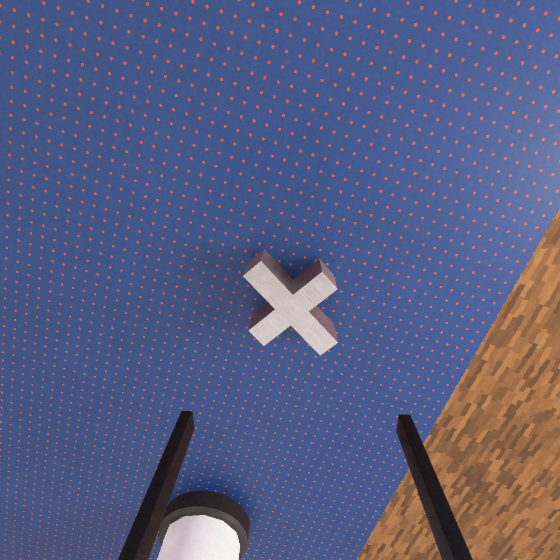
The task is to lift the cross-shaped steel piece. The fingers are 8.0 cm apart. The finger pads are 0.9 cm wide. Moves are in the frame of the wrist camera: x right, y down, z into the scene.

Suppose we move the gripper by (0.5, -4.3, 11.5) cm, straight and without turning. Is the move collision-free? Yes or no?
Yes

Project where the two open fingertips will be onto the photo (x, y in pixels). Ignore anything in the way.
(238, 297) and (350, 298)
